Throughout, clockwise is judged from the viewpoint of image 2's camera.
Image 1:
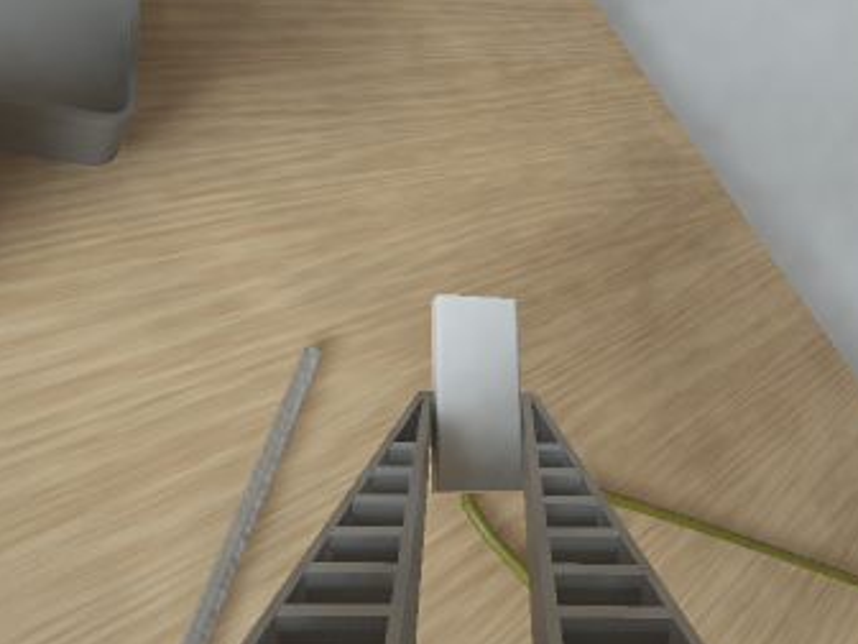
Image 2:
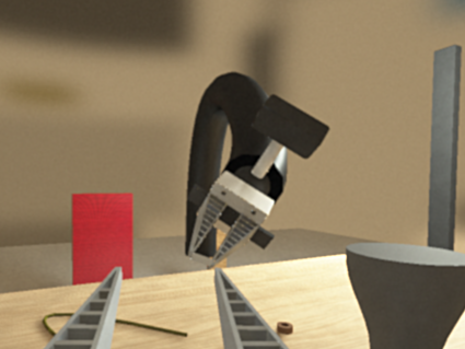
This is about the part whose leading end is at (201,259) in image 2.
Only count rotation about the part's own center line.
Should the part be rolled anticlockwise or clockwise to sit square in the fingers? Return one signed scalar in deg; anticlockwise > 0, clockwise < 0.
-15
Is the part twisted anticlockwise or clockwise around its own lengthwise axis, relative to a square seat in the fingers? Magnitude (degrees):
Anticlockwise, 15°
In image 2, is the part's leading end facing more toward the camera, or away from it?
Toward
